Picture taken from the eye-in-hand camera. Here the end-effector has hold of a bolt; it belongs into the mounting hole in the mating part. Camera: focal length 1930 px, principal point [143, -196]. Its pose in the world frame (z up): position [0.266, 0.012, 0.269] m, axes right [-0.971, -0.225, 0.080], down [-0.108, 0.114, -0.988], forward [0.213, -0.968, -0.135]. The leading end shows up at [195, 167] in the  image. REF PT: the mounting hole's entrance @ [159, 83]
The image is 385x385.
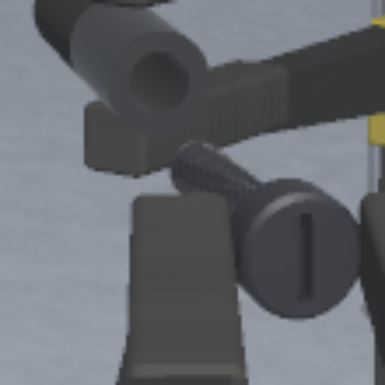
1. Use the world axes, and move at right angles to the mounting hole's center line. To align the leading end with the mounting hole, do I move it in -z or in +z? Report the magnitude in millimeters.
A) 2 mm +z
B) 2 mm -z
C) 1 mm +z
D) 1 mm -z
A
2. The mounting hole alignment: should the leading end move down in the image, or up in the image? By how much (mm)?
up, 2 mm
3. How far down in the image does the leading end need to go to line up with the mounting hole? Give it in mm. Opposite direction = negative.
-2
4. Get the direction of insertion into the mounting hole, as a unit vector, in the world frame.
[0.46, -0.89, -0.06]
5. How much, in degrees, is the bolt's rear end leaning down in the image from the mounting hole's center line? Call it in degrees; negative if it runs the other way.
-2
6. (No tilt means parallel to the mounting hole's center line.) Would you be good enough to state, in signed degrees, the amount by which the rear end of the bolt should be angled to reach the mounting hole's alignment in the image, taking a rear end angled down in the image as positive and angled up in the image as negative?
+2°
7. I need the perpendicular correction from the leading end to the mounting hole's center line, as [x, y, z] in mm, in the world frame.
[-2.2, -1.3, 2.2]
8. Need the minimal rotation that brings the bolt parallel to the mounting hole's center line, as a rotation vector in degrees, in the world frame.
[-2, -1, 0]
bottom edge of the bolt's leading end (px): [195, 195]
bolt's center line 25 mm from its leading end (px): [292, 248]
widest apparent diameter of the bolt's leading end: 56 px
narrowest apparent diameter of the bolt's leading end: 52 px
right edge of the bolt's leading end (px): [222, 165]
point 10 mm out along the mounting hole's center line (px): [187, 108]
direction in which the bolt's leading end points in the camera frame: [-0.26, -0.06, 0.96]
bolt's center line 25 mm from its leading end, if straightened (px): [289, 261]
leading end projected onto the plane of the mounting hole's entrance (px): [132, 105]
